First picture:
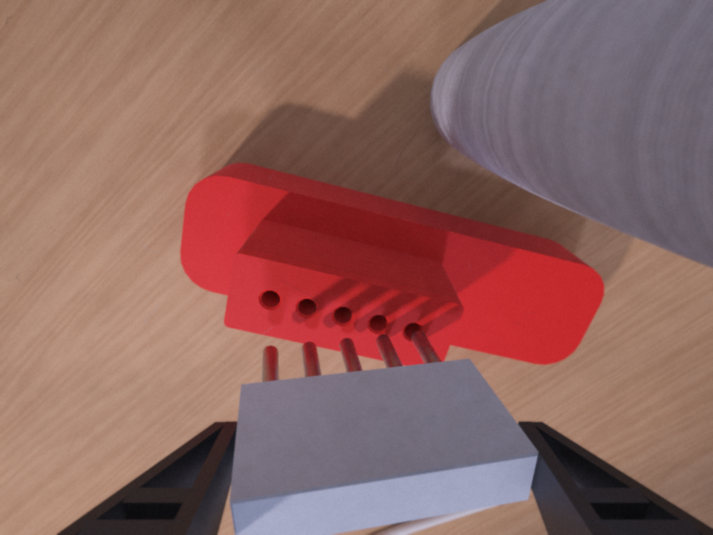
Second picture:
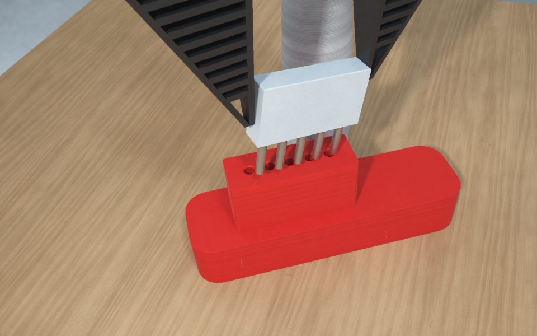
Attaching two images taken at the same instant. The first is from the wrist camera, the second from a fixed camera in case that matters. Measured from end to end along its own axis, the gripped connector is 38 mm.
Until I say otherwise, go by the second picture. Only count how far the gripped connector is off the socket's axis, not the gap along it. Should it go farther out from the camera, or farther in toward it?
Farther out from the camera, 4.0 mm.
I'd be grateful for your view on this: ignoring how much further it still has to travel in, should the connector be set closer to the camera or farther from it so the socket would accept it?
farther
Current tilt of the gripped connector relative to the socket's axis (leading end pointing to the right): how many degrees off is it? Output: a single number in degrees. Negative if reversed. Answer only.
-10
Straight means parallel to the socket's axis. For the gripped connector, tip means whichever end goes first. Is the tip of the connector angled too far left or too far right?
Too far left
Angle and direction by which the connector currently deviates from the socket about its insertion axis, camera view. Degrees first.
14° counterclockwise
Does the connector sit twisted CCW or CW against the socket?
It sits twisted 14° CCW.
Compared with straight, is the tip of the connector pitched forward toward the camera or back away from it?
The tip is pitched forward toward the camera.
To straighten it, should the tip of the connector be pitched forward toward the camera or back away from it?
The tip should be pitched back away from the camera.
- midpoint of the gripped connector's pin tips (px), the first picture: (346, 344)
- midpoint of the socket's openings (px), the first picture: (343, 316)
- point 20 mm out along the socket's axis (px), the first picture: (339, 372)
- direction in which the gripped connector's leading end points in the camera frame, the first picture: [-0.18, -0.38, 0.91]
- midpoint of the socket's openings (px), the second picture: (289, 161)
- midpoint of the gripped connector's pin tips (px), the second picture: (297, 161)
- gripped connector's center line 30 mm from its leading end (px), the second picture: (309, 93)
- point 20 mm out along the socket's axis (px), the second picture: (287, 120)
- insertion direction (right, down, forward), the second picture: [0.07, 0.71, 0.70]
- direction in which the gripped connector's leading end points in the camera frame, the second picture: [-0.10, 0.76, 0.64]
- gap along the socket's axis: 3.4 mm
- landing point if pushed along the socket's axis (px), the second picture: (297, 168)
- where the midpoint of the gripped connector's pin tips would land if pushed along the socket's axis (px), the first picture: (346, 335)
